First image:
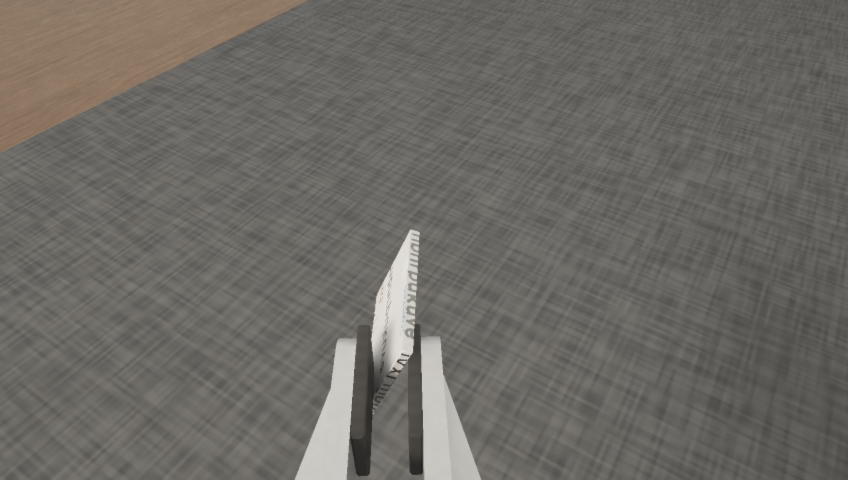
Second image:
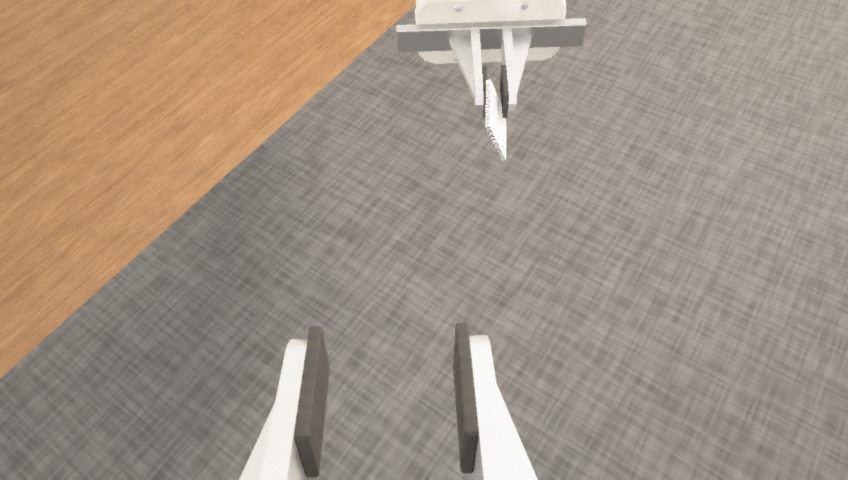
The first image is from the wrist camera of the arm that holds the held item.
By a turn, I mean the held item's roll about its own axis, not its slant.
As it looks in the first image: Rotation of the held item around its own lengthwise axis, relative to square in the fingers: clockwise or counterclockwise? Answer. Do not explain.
clockwise
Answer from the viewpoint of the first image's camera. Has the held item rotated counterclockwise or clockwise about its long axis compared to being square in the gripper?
clockwise
